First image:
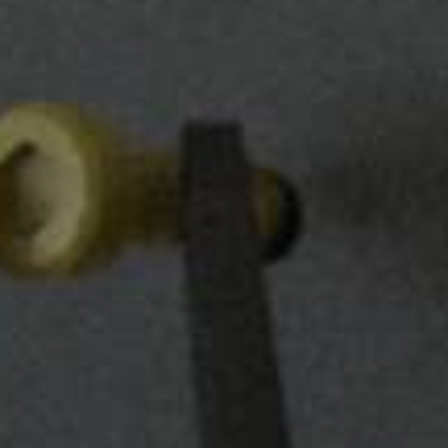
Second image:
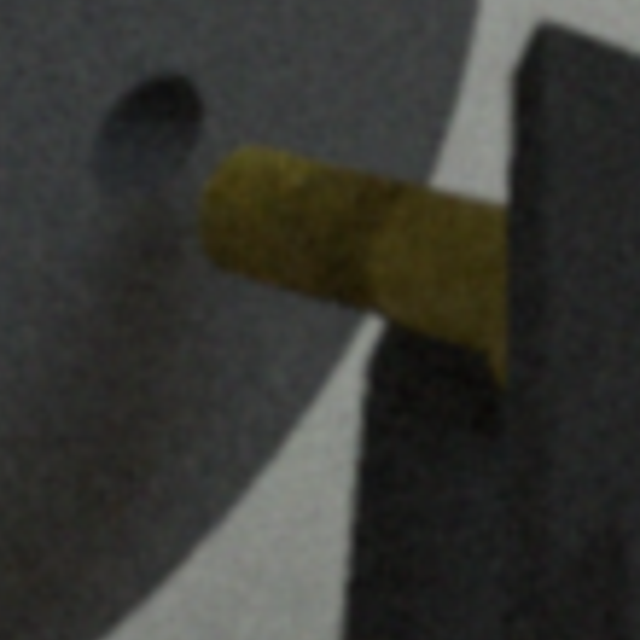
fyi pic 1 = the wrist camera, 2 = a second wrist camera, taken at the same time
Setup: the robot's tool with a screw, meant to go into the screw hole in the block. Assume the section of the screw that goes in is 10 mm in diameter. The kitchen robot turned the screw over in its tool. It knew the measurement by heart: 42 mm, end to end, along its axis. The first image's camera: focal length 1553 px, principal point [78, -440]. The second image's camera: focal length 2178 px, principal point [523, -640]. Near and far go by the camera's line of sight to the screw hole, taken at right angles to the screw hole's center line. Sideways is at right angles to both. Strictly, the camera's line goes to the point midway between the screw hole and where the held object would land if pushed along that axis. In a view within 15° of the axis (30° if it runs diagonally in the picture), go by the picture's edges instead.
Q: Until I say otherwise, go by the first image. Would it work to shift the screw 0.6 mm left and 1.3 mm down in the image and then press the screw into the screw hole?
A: No. Swing the screw's tail end 18° right, pivoting on its tip. Then make that move, and push it straight in.
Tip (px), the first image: [244, 201]
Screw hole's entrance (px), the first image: [256, 215]
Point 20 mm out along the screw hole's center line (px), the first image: [225, 212]
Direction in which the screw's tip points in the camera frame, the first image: [0.56, 0.34, 0.75]
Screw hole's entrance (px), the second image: [148, 137]
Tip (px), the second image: [242, 209]
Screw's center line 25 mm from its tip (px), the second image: [466, 268]
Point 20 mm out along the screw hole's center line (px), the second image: [298, 259]
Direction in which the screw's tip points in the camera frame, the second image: [-0.73, 0.09, 0.68]
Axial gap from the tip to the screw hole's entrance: 11.5 mm
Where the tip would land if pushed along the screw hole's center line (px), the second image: [159, 141]
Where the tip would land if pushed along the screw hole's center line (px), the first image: [261, 204]
